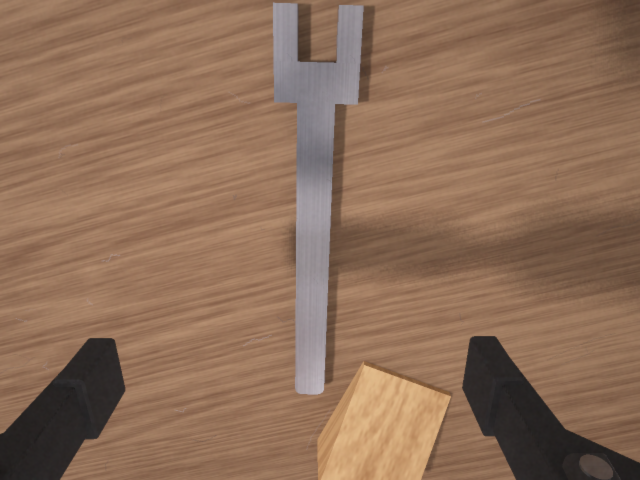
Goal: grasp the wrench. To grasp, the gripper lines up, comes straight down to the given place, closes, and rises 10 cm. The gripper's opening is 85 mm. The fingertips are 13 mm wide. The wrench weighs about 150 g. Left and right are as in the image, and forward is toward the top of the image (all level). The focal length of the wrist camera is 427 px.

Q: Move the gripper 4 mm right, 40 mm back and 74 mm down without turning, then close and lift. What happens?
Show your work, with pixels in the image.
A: Open fingertips: [217, 329] and [409, 328]
Their height above the table: 5 mm
Way in: clear.
The fingers overlap it by 3 mm from their tips.
Width at the pads: 13 mm
Once gripped, the pads press on it head-on.
Weight: about 150 g
Center of mass: [313, 213], 53 mm horizontally from the middle of where it's gripped
The pads can hold that.
Answer: It's held firmly, and lifts cleanly.

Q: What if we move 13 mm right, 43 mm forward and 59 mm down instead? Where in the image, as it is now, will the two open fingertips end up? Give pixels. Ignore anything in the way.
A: [211, 146] and [463, 146]

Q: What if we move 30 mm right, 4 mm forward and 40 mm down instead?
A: [260, 274] and [517, 273]

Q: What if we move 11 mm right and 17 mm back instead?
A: [173, 416] and [497, 414]

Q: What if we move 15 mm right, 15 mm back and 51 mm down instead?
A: [225, 309] and [455, 308]

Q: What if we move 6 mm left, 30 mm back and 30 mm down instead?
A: [155, 378] and [406, 377]

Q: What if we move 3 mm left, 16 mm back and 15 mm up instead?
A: [93, 465] and [466, 462]

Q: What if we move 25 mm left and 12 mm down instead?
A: [47, 337] and [360, 336]

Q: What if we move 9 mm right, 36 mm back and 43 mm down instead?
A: [212, 367] and [440, 366]
